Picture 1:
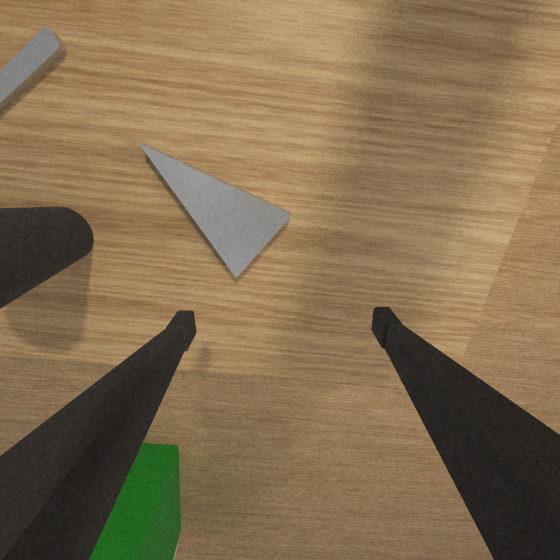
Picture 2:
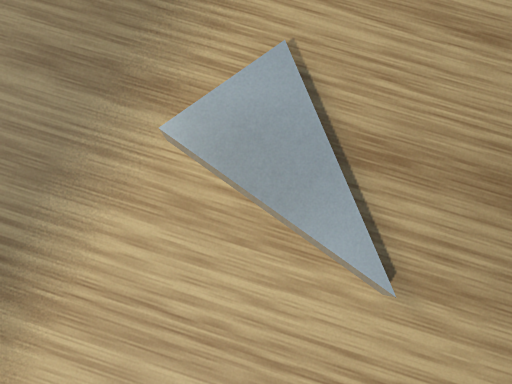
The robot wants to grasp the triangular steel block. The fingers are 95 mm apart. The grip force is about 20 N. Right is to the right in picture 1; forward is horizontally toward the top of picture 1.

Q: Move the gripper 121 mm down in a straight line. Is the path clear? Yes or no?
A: No
